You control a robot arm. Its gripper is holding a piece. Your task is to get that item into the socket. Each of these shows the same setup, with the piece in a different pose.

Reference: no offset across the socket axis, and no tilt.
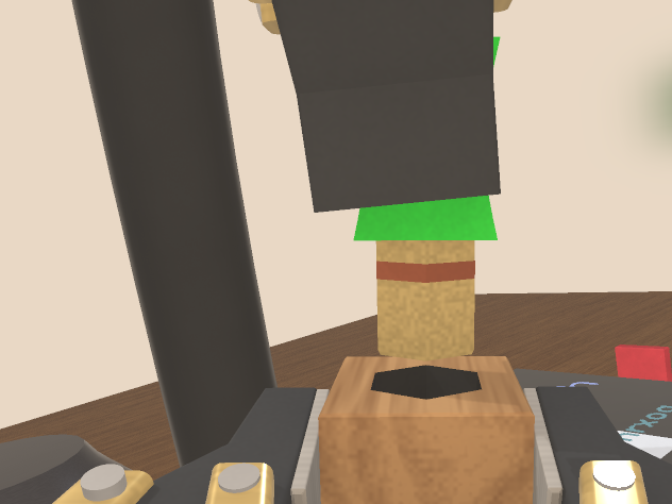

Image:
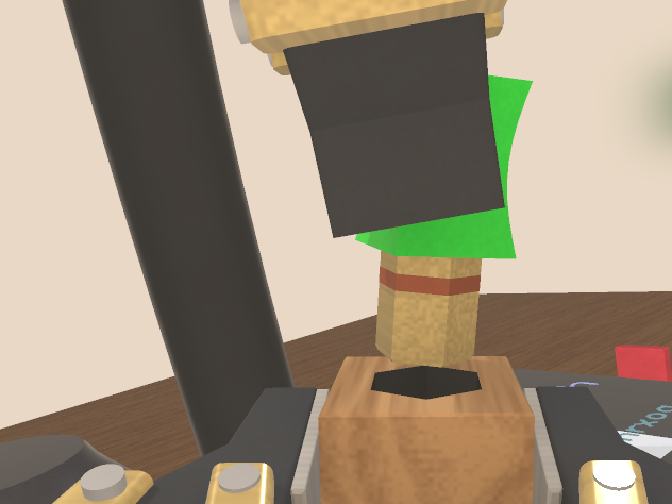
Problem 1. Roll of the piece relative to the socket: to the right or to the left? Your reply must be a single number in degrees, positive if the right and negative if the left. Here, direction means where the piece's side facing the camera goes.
21.2
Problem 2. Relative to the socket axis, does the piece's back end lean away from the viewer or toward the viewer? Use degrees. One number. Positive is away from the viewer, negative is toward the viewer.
-0.5
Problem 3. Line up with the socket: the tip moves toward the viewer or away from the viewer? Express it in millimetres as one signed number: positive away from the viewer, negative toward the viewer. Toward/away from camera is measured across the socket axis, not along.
-7
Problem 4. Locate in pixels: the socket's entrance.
(426, 380)
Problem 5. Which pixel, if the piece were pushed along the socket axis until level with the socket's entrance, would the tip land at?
(424, 368)

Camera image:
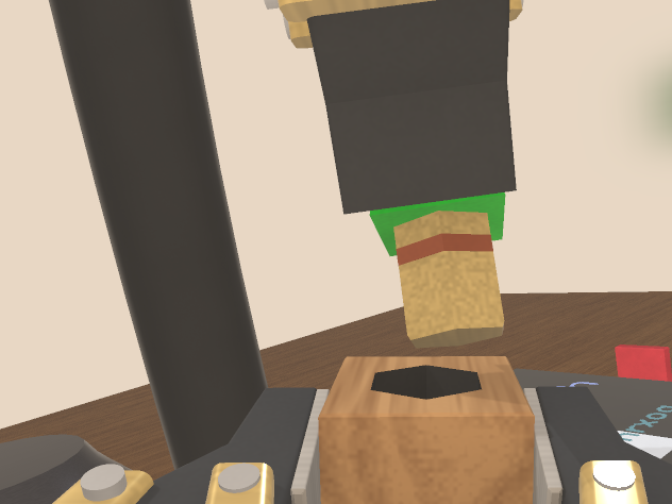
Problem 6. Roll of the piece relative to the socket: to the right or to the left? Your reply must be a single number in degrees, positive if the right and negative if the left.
-3.6
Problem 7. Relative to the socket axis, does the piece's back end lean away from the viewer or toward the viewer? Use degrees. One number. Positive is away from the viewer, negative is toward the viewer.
22.5
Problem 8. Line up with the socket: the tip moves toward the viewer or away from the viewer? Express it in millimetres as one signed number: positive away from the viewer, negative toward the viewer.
2
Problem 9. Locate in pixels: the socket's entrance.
(426, 380)
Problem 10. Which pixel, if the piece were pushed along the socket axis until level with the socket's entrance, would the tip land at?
(457, 384)

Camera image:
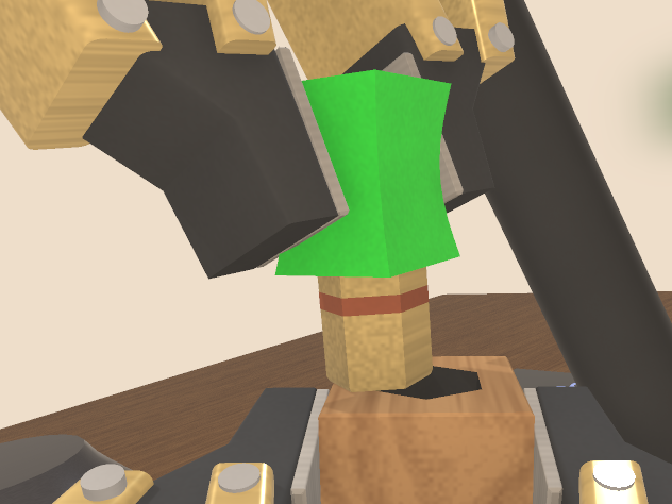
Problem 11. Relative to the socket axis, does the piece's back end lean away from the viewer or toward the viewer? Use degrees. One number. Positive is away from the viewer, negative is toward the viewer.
-0.5
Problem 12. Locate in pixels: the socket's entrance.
(426, 380)
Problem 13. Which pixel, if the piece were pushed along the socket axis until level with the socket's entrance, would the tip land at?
(380, 381)

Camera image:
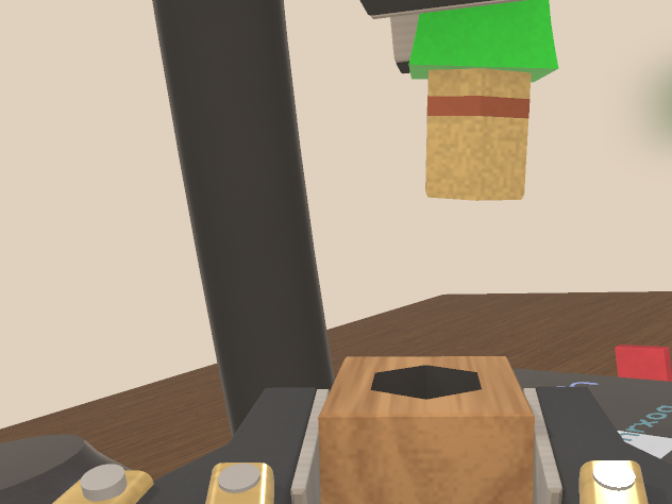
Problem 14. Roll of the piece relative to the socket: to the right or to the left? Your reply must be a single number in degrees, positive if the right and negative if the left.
0.1
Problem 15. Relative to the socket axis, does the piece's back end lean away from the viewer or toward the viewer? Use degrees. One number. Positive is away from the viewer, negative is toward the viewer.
-3.0
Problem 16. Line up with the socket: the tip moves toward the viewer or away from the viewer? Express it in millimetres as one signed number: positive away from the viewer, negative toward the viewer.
-1
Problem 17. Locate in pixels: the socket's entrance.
(426, 380)
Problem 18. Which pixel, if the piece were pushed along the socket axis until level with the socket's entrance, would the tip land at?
(471, 378)

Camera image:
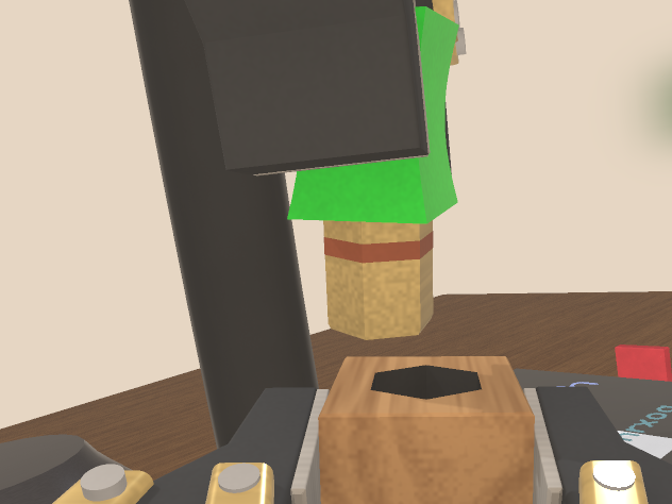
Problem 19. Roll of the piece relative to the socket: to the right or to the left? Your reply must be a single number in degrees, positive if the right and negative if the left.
-13.5
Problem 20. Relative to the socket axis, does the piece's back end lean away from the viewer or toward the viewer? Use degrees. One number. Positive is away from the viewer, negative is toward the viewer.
-6.0
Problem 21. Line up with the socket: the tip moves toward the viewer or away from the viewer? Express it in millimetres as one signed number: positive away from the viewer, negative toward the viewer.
0
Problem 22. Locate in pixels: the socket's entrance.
(426, 380)
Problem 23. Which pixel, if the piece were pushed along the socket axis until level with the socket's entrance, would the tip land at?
(382, 380)

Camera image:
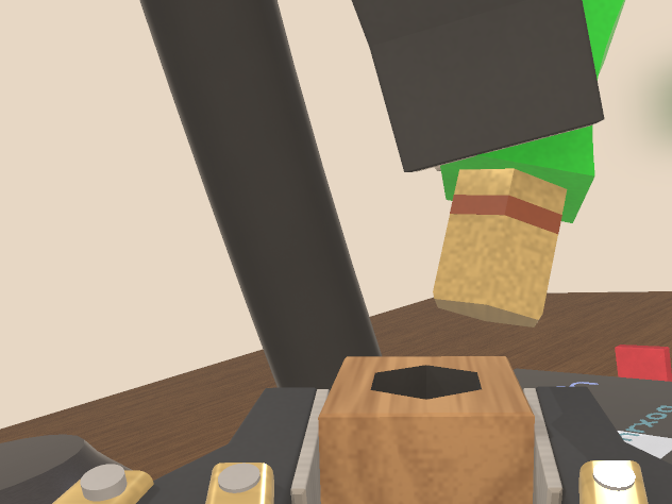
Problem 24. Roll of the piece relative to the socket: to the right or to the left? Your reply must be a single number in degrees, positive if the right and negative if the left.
-6.8
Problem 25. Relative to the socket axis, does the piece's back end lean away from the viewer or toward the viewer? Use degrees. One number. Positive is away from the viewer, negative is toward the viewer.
18.3
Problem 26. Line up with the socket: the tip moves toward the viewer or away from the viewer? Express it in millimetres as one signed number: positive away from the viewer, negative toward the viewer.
13
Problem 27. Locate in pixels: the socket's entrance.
(426, 380)
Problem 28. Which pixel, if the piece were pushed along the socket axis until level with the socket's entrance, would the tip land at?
(484, 408)

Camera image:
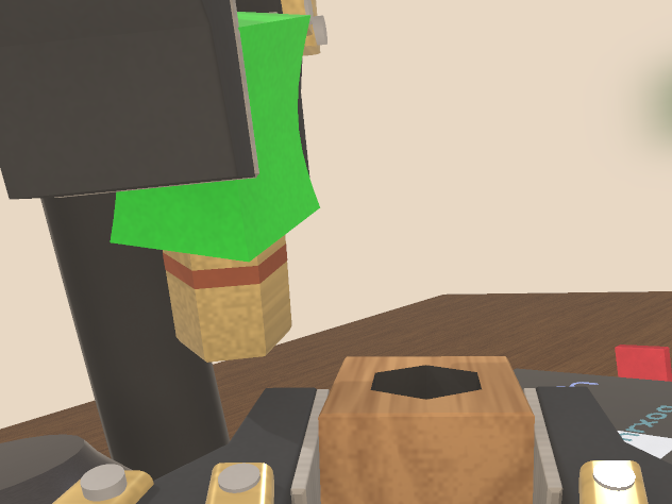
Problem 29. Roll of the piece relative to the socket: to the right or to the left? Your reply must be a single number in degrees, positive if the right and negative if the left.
-15.8
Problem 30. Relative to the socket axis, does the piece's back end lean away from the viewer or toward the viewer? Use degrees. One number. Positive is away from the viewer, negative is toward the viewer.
-16.9
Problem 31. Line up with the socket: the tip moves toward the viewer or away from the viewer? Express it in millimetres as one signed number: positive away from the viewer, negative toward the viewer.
0
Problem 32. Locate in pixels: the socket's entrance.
(426, 380)
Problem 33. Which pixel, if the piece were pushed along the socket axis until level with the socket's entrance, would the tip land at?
(238, 389)
